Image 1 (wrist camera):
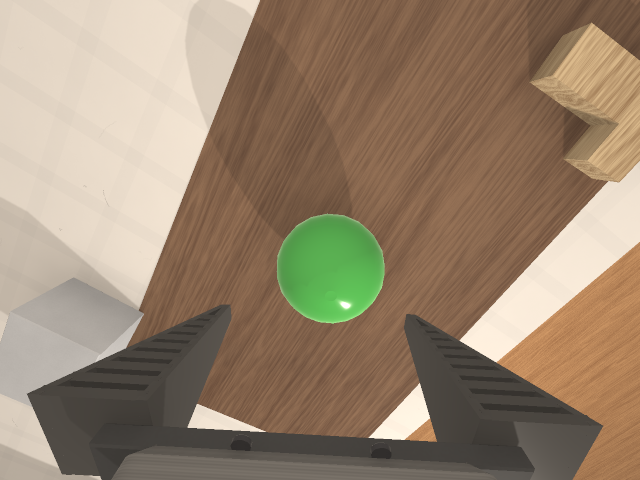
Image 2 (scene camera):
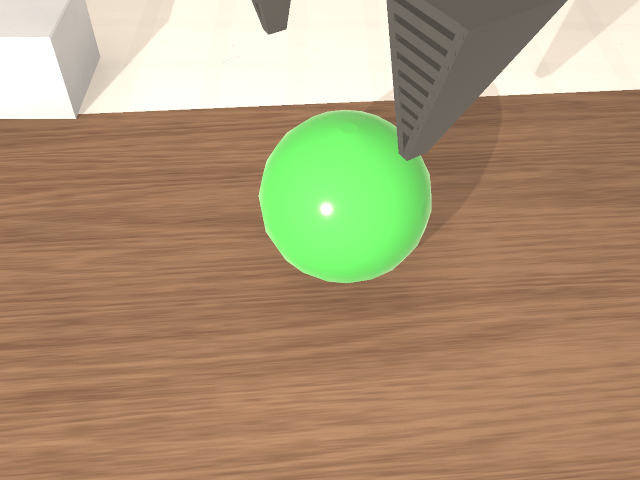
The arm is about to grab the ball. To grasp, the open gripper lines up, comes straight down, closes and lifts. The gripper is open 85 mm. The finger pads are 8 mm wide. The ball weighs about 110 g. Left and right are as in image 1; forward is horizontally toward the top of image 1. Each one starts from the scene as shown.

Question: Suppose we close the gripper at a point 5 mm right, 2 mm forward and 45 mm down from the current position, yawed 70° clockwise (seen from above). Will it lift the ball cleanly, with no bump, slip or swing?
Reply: Yes.

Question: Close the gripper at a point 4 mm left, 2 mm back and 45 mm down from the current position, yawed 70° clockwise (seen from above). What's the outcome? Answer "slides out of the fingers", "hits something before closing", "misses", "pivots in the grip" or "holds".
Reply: holds

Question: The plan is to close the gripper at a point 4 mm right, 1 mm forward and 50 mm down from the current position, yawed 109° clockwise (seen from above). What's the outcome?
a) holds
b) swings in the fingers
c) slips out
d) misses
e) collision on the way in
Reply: a
